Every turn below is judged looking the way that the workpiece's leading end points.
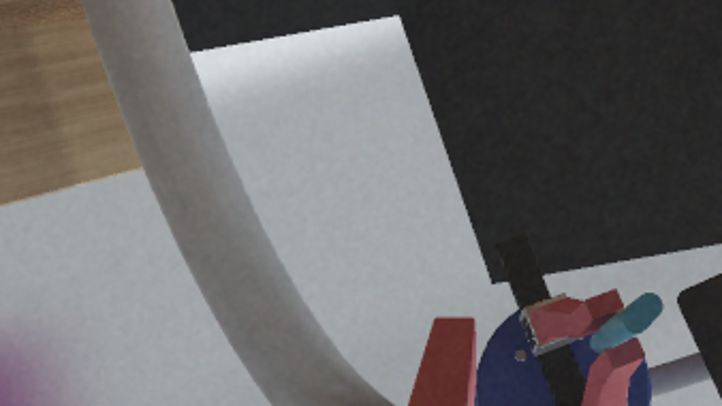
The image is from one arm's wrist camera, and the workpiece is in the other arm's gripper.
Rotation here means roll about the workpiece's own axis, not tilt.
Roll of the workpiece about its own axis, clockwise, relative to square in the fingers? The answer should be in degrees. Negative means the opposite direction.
22
